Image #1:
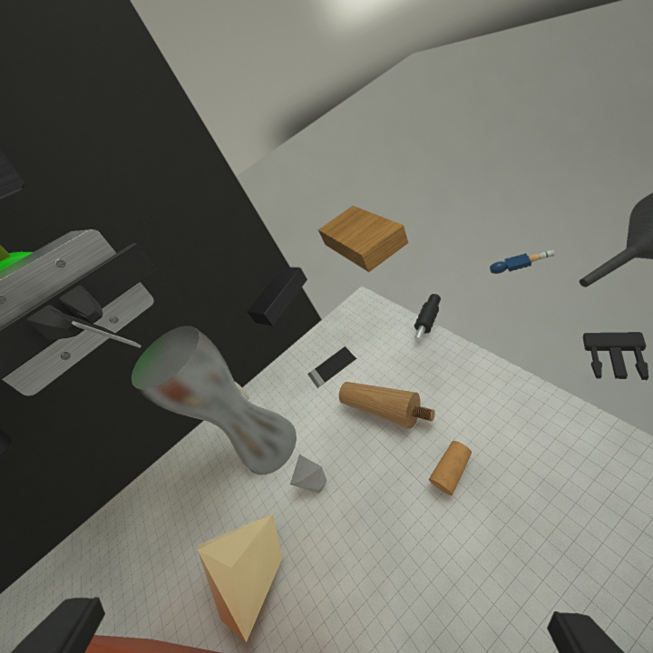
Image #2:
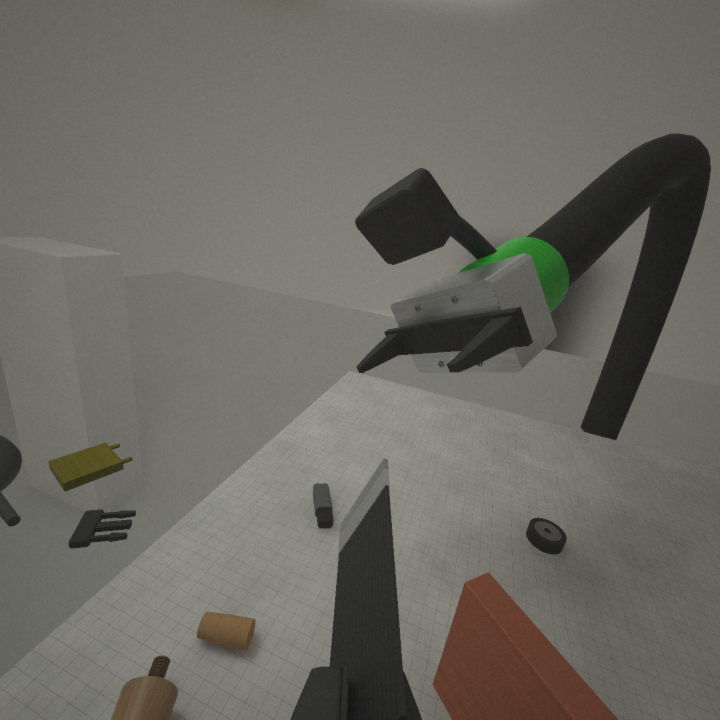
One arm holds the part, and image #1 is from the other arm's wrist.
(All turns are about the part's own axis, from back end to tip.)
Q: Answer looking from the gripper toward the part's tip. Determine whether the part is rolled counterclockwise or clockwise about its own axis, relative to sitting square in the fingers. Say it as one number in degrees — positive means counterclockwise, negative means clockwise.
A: -26

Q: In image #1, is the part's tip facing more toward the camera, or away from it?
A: toward

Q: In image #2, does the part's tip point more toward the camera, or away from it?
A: away
